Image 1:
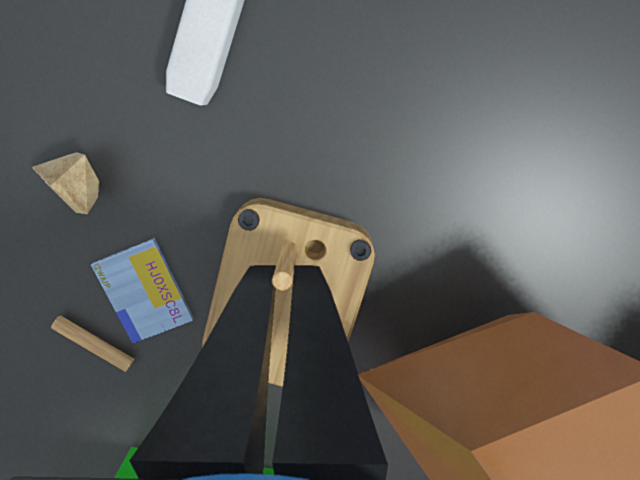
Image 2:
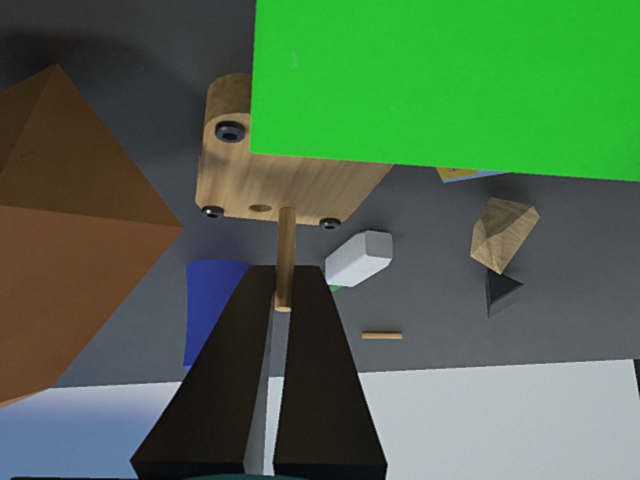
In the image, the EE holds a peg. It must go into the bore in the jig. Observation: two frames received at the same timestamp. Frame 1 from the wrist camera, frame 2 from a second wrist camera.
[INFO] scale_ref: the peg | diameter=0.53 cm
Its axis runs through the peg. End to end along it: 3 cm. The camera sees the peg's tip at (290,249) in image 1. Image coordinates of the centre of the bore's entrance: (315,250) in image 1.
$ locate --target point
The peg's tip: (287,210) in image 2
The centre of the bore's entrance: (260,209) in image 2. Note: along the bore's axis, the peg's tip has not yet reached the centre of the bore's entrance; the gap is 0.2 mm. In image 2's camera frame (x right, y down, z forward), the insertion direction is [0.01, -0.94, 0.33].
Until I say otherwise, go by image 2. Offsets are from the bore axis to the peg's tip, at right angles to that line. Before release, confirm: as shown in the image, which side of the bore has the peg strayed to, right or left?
Right
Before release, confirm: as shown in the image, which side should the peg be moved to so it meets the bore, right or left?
Left
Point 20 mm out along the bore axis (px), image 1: (313,270)
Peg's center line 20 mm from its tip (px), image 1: (285,269)
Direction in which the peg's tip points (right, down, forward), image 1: [0.03, -0.26, 0.96]
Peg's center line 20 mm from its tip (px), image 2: (285,274)
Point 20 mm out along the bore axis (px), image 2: (257,273)
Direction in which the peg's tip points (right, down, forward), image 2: [0.01, -0.94, 0.33]
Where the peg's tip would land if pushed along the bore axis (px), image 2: (287,209)
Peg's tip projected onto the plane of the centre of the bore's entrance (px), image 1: (290,249)
